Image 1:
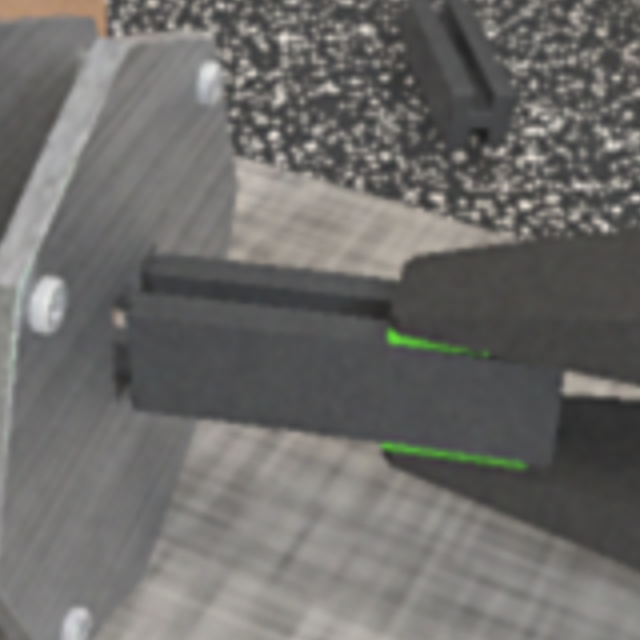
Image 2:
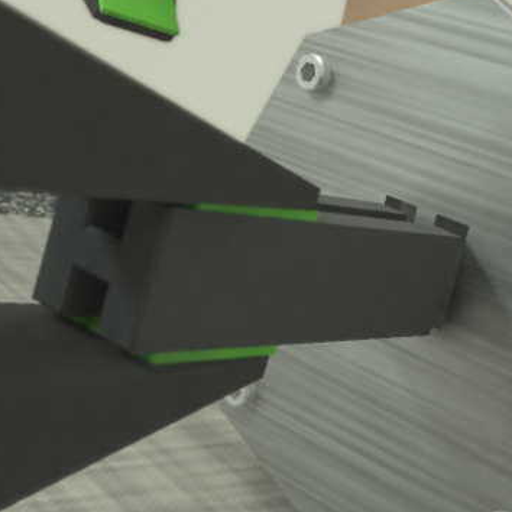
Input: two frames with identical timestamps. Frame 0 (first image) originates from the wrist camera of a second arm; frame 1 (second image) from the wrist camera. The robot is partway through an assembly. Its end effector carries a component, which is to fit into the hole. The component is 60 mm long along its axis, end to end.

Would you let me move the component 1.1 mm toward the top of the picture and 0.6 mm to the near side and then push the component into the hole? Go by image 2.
Not yet. Swing the component's back end 5.3° to the far side, pivoting on its tip. Twist it 2.1° counterclockwise, as seen from its back end. Then make that move, and push it straight in.
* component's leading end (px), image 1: [143, 330]
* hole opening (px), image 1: [136, 321]
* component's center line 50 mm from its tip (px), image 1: [487, 373]
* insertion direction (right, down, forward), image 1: [-0.95, -0.23, 0.19]
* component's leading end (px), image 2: [406, 268]
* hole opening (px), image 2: [413, 261]
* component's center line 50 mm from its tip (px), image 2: [170, 258]
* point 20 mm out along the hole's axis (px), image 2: [328, 260]
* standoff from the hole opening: 1.2 mm
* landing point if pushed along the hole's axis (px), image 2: [410, 268]
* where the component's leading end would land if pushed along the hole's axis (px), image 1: [135, 329]
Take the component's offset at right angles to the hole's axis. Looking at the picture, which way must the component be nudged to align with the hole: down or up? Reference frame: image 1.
Up
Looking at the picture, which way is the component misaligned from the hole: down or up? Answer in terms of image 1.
Down
